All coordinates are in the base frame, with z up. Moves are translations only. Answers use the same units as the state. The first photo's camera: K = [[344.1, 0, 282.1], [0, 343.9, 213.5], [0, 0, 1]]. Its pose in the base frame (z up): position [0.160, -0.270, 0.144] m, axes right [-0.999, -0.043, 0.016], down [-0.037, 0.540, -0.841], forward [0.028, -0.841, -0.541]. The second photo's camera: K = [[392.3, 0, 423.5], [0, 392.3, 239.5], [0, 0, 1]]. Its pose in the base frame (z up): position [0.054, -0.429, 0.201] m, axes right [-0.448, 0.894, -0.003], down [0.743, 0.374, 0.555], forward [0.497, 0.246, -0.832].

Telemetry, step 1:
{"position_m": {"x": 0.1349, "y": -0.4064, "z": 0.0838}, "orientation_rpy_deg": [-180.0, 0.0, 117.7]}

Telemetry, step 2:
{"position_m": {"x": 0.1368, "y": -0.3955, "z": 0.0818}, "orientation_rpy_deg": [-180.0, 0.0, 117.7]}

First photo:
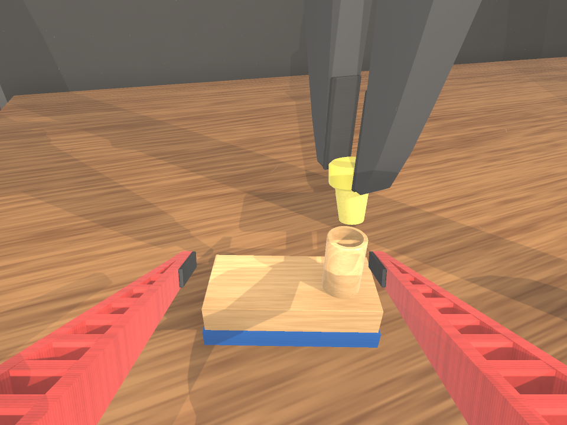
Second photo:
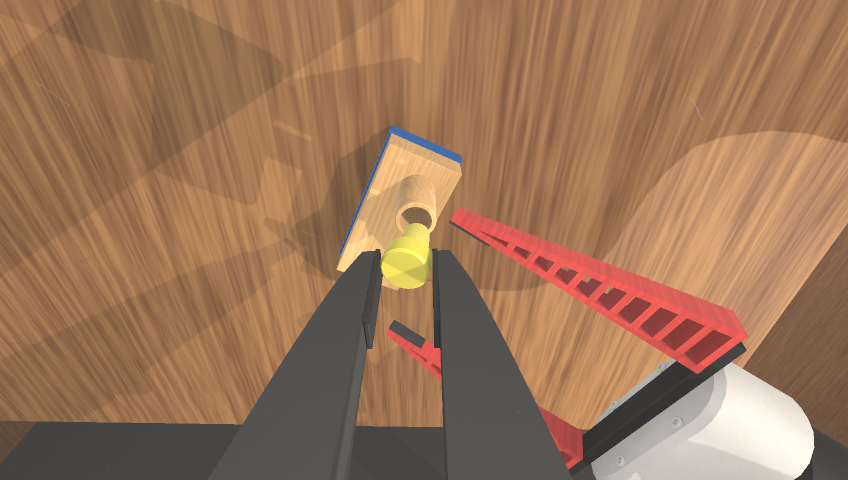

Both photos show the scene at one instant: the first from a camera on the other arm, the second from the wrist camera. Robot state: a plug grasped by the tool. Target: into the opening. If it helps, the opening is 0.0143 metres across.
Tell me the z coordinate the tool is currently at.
0.0818 m

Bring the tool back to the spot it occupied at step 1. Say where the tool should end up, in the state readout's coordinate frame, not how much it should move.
{"x": 0.1349, "y": -0.4064, "z": 0.0838}

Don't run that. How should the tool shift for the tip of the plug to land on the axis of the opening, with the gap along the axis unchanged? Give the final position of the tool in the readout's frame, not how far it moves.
{"x": 0.1372, "y": -0.3964, "z": 0.0818}
